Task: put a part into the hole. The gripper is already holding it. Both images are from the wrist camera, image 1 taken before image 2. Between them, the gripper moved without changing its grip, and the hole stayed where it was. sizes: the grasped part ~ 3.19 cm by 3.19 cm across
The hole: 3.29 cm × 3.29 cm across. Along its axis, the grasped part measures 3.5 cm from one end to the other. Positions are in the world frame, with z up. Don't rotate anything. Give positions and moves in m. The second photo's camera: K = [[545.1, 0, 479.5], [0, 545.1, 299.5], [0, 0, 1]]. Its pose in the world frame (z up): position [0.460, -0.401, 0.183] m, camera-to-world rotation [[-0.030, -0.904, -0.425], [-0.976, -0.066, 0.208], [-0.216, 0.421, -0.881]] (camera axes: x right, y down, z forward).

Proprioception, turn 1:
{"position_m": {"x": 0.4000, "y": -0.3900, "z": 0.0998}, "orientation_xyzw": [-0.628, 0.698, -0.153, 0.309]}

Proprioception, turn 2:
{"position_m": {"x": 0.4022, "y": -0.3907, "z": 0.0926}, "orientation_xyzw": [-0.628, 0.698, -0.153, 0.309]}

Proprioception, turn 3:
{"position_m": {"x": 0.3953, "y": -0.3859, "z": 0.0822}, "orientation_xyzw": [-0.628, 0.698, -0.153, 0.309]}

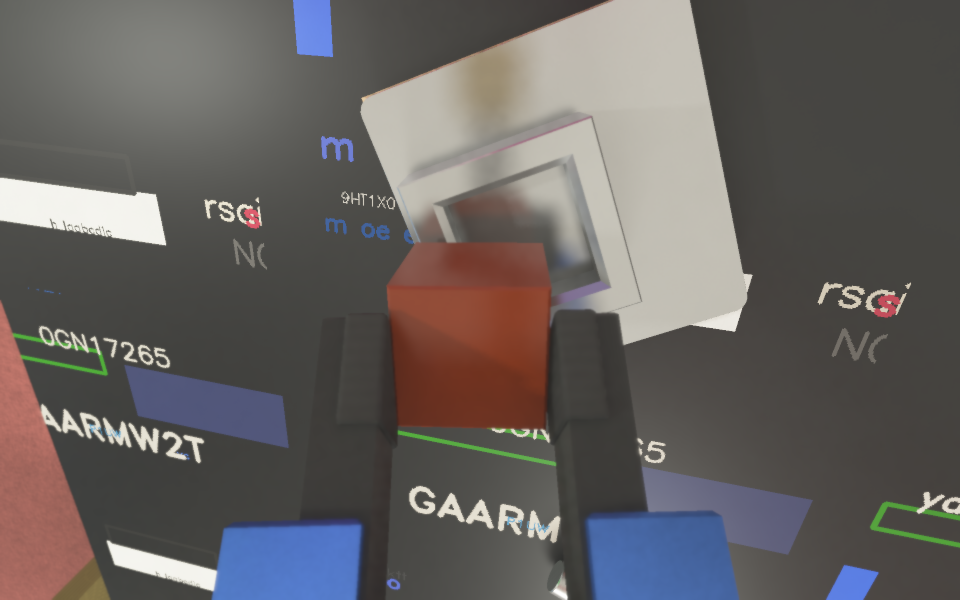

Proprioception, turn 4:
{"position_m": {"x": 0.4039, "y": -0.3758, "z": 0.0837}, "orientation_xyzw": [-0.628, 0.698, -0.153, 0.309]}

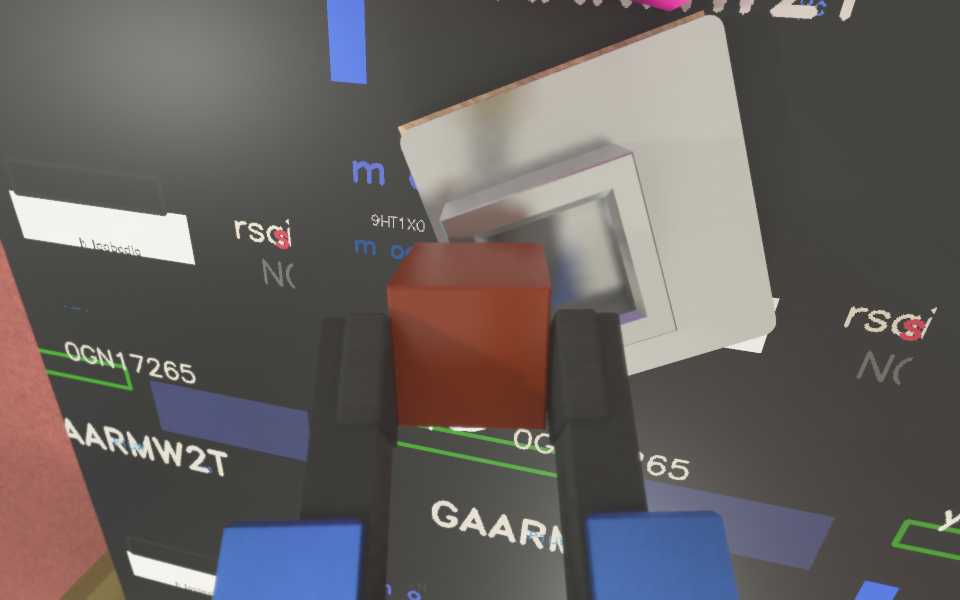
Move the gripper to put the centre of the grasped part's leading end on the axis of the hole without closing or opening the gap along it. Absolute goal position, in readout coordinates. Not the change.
{"x": 0.4087, "y": -0.3973, "z": 0.0789}
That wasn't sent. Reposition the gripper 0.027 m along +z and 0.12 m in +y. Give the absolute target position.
{"x": 0.4039, "y": -0.2558, "z": 0.1107}
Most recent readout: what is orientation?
[-0.628, 0.698, -0.153, 0.309]
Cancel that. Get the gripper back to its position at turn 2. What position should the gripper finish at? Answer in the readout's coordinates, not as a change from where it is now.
{"x": 0.4022, "y": -0.3907, "z": 0.0926}
